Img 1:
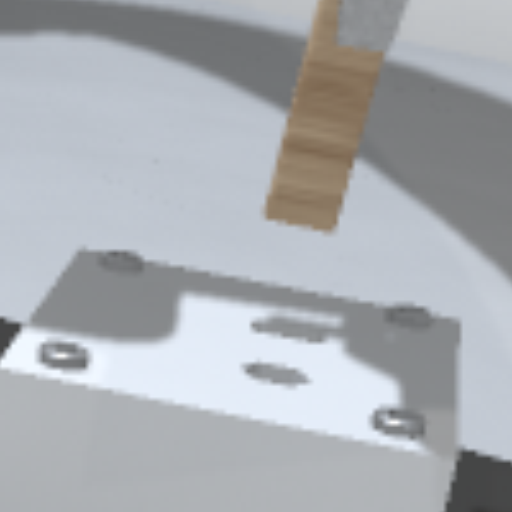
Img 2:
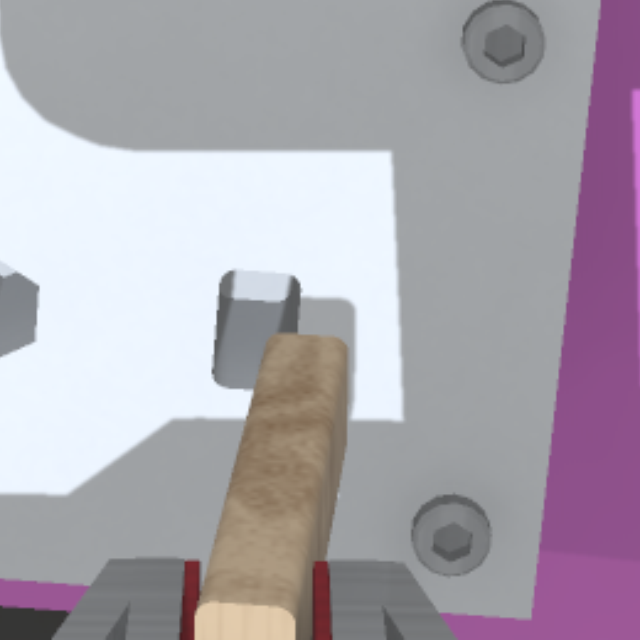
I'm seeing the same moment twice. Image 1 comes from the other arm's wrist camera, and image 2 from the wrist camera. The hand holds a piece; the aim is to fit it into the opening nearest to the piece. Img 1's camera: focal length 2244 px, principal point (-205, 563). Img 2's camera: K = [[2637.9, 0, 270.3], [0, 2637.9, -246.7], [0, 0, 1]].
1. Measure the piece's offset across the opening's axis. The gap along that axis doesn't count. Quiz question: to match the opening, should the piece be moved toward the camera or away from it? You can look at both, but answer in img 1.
Toward it
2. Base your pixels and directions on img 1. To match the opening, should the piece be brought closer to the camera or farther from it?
Closer
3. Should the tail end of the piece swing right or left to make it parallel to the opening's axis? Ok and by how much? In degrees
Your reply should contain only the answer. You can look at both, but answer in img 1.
Left, 3 deg
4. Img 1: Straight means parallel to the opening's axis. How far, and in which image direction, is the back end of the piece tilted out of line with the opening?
3° to the right
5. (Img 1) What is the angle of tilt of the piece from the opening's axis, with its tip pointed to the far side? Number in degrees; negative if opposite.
+7
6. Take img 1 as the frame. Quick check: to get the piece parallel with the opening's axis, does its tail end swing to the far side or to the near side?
Far side
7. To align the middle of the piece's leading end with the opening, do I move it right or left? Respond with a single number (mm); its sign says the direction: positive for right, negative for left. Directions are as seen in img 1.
+1.3
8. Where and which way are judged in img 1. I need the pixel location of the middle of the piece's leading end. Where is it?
(299, 218)
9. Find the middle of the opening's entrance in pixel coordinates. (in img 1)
(288, 331)
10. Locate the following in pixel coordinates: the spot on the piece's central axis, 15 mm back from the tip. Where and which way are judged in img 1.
(337, 78)
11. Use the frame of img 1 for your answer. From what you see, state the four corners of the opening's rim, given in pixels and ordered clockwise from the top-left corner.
(253, 318), (326, 332), (323, 344), (249, 330)
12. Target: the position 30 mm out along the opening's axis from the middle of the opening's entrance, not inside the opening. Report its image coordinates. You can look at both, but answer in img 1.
(351, 41)
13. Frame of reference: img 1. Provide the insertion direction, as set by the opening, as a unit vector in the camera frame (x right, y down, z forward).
[-0.12, 0.91, 0.39]
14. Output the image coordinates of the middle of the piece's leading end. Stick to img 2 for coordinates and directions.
(306, 395)
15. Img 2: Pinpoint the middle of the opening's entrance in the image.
(256, 331)
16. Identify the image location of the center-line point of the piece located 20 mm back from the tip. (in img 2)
(263, 590)
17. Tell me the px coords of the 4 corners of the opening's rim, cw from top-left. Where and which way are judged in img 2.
(220, 268), (302, 274), (291, 393), (210, 386)
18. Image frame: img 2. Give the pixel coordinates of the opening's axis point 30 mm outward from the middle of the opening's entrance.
(252, 584)
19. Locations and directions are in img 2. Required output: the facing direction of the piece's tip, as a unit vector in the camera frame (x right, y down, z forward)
[0.12, -0.24, 0.96]
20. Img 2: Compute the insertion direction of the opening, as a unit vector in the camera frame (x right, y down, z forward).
[0.00, -0.20, 0.98]
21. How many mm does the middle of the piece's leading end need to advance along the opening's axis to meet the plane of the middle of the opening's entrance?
11.2 mm
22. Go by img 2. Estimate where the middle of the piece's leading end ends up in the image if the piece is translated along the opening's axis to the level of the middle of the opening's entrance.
(303, 313)
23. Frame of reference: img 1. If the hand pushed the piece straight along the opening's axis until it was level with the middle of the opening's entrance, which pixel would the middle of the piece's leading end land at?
(277, 322)
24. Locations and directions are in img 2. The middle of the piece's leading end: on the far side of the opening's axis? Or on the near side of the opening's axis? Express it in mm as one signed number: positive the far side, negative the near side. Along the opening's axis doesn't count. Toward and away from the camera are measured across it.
-1.1
